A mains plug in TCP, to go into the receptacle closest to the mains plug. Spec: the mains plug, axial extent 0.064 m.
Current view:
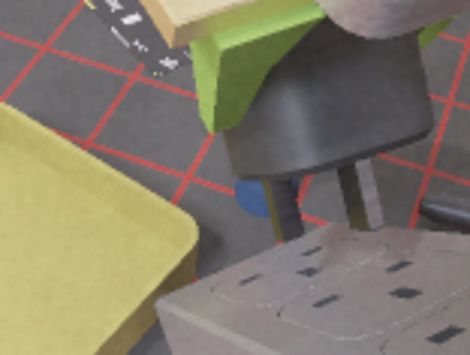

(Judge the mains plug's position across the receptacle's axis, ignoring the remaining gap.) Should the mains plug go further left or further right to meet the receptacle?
right
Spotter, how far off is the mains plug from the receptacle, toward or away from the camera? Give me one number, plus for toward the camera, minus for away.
-6.6 mm
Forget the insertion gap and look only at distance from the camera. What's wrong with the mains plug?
Too far from the camera.
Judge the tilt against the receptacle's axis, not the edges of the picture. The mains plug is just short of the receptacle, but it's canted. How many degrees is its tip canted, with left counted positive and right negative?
+3°
